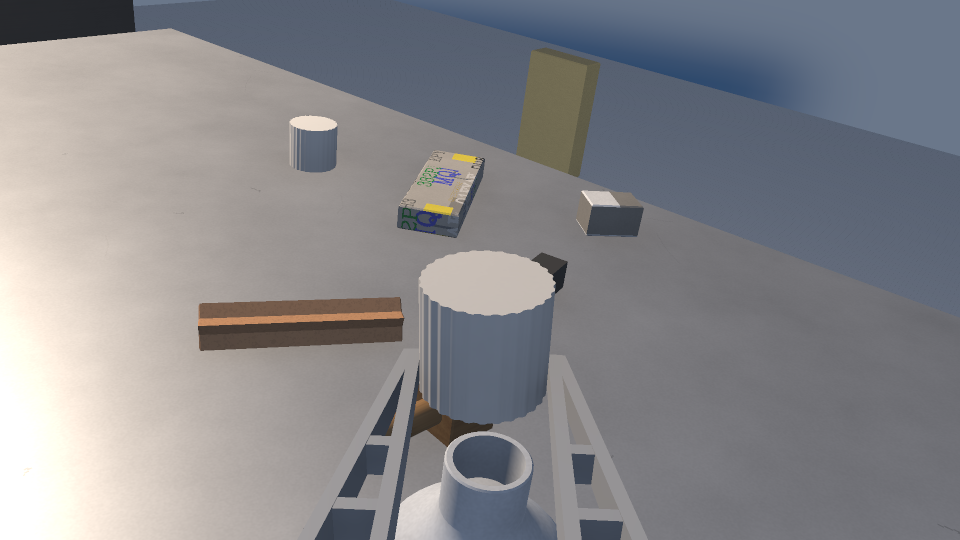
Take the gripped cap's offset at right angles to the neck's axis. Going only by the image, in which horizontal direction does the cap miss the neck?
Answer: Leftward
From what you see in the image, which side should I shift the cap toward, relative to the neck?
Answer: The right
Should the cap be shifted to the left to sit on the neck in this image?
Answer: No
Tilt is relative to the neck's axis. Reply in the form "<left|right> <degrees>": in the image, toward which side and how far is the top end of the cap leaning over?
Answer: left 5
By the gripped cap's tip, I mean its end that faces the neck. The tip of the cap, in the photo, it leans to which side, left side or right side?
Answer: right
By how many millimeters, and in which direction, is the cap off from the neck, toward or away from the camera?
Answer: 1 mm away from the camera
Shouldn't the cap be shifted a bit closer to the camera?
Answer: Yes
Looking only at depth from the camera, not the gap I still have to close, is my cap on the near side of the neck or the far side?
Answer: It's on the far side.
